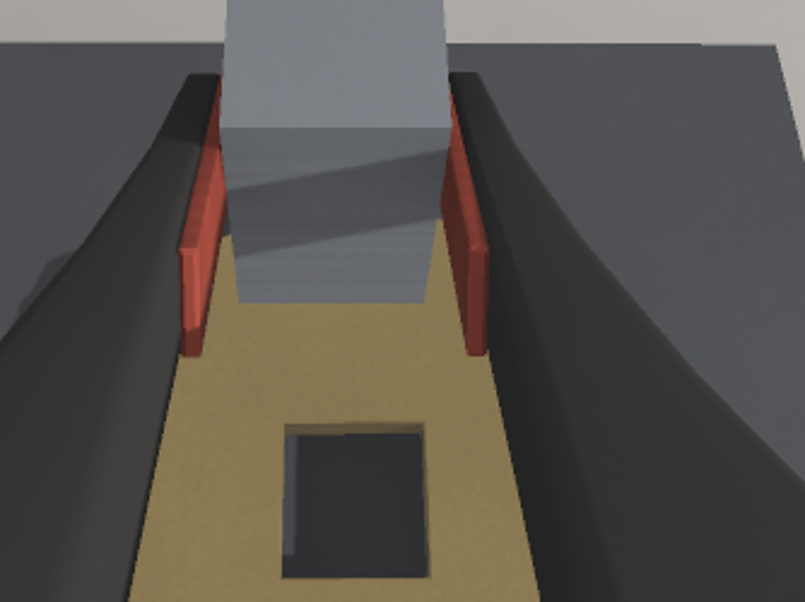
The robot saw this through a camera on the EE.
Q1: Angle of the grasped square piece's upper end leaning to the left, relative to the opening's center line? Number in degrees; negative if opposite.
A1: 0

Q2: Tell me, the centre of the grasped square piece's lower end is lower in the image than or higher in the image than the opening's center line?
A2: Higher

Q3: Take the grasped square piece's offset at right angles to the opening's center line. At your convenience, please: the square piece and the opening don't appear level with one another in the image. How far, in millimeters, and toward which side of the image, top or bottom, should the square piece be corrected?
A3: Toward the bottom, 7.2 mm

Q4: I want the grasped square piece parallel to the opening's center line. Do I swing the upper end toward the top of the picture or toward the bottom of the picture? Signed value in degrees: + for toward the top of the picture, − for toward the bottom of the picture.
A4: -1

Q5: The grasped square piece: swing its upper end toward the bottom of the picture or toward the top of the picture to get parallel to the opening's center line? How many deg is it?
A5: Down, 1°
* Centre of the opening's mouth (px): (354, 497)
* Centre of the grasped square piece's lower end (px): (331, 217)
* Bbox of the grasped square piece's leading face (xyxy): [238, 138, 423, 303]
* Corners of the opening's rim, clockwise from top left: (284, 422), (423, 422), (429, 576), (280, 577)
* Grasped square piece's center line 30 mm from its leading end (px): (335, 30)
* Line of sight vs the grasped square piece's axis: 26°
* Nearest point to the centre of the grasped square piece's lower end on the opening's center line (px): (373, 295)
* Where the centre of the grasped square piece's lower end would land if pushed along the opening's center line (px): (326, 437)
